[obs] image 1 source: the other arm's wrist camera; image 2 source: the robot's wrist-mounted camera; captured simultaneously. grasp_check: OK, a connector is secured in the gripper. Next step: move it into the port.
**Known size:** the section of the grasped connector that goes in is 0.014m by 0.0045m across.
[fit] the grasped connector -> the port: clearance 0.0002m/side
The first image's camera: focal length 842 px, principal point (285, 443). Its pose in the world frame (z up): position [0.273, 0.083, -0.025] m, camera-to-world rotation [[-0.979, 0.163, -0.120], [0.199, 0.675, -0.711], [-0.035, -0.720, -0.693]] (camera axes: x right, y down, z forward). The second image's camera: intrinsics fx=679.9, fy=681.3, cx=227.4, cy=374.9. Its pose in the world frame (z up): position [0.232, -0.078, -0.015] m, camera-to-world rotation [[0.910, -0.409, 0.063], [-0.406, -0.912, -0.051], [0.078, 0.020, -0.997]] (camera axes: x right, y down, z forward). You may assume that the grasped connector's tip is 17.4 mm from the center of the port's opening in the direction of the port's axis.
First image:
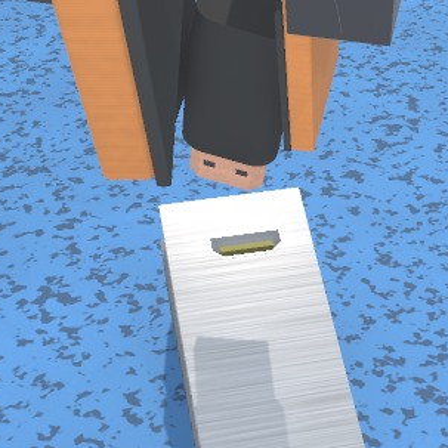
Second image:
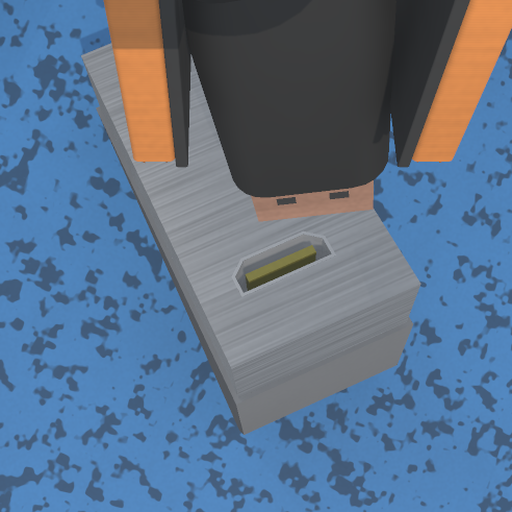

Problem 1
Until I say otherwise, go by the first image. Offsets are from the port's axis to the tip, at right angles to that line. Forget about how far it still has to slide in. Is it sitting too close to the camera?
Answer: No

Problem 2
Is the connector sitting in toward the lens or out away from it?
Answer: out

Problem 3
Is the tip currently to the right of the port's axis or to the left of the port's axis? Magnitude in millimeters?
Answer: Left, 3.9 mm

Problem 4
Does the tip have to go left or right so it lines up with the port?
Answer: Right

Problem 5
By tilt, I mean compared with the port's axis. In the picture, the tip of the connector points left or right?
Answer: left

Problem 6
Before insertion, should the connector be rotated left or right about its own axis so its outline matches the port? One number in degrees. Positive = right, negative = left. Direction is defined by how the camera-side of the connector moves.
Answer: 23.8

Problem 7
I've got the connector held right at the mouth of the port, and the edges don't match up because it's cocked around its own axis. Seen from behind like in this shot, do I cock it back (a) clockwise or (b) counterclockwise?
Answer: b

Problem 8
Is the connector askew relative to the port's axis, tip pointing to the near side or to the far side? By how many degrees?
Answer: Near side, 1.3°

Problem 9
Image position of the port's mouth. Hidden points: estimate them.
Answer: (246, 243)

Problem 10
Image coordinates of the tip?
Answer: (226, 175)

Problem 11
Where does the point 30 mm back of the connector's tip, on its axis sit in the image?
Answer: (244, 42)

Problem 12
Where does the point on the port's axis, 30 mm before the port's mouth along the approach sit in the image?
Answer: (247, 138)

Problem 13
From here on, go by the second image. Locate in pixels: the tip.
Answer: (314, 200)

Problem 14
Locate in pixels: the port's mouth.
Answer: (280, 260)

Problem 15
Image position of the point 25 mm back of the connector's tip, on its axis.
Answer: (293, 52)

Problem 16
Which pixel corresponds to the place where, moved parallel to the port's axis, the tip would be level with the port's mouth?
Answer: (310, 269)

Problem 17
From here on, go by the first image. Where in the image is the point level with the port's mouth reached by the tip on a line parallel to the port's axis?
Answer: (227, 232)

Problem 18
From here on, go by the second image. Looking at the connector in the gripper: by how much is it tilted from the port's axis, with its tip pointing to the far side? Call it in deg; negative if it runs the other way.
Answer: 3.1

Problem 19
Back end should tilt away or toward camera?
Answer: away
